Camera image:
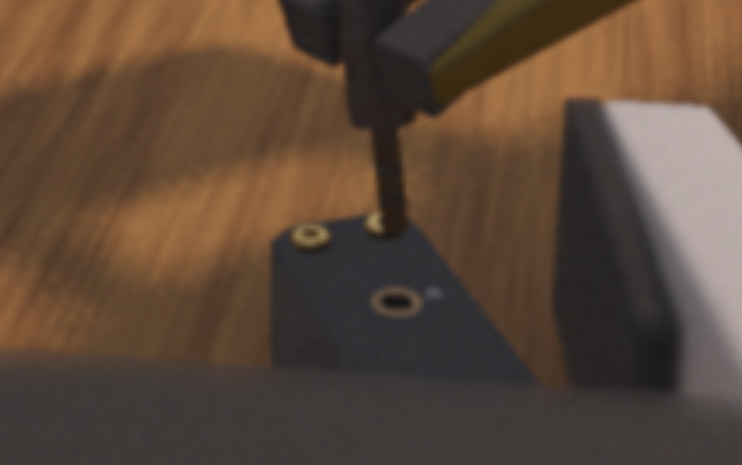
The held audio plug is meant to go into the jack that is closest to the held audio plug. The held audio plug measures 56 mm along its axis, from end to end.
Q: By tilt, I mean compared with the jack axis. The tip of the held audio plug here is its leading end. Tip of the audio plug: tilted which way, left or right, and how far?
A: 6° to the right

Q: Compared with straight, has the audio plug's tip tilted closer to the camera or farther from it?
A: Closer to the camera.

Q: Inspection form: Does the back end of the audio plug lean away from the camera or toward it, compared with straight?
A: The back end leans 9° away from the camera.

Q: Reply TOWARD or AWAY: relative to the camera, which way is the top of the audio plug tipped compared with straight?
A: AWAY
